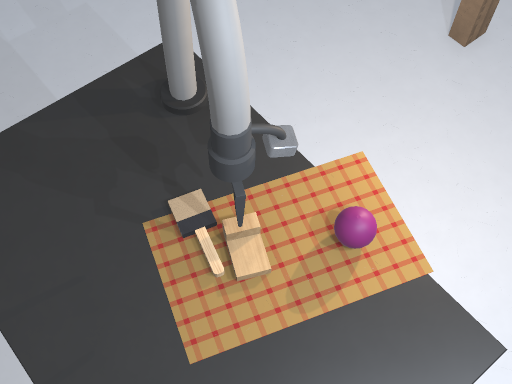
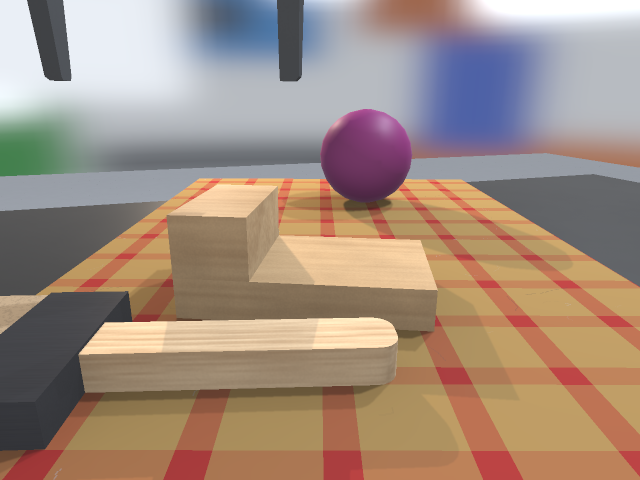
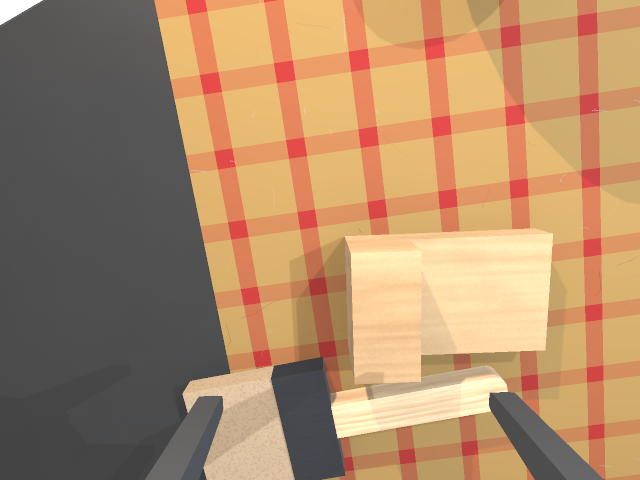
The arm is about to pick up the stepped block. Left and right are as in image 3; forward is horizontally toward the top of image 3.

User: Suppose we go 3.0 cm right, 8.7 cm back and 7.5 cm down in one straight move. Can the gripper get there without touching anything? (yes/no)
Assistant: no
